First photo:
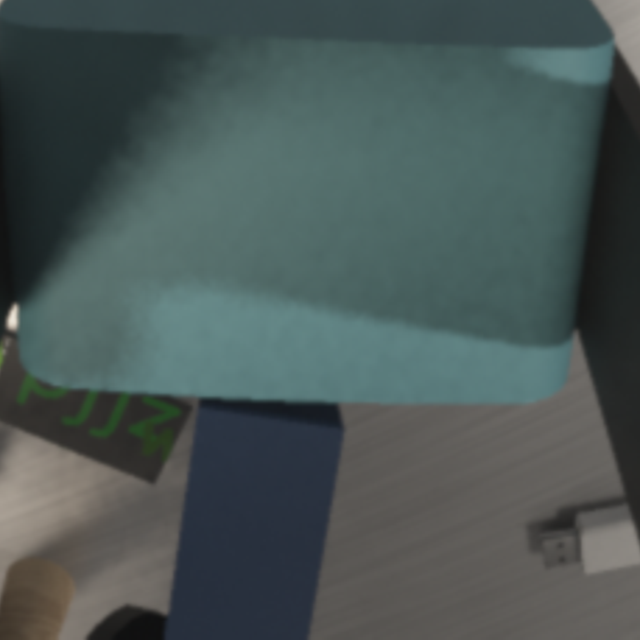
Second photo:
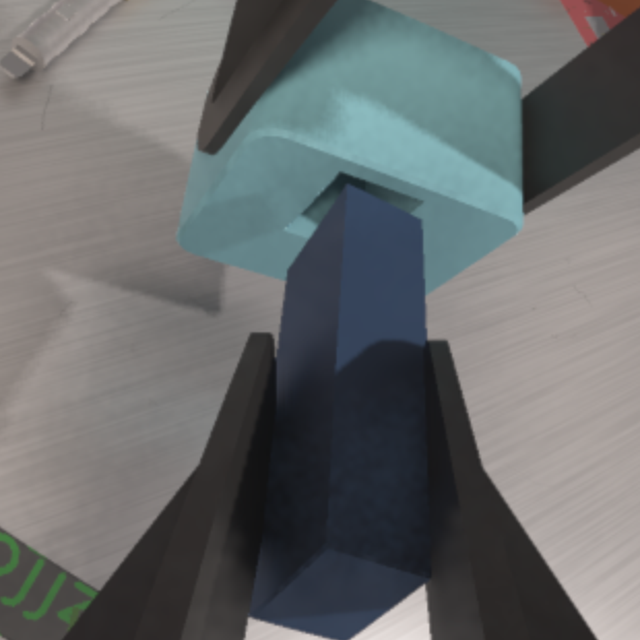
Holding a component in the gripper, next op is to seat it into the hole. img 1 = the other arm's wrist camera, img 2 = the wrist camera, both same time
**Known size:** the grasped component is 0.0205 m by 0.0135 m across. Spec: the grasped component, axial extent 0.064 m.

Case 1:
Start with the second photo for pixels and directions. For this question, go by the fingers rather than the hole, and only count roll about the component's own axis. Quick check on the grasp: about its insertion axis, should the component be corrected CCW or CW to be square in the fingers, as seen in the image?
CCW
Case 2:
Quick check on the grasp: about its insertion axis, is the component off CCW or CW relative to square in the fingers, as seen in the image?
CW
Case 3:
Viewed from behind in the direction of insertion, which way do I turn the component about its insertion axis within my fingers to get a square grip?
Anticlockwise
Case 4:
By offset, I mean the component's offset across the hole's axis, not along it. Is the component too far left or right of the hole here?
right
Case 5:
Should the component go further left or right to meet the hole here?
left
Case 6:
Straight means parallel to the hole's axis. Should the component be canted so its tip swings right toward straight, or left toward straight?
Right
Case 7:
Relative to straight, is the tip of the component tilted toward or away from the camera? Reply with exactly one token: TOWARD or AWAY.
AWAY
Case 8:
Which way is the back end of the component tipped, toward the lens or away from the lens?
Toward the lens
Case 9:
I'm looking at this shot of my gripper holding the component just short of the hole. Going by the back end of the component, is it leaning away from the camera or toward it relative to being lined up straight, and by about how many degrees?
Toward the camera, 22°
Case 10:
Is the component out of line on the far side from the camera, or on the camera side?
On the camera side, 3 mm.
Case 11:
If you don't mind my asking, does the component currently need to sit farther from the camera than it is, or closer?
farther
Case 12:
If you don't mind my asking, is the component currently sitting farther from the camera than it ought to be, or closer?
closer
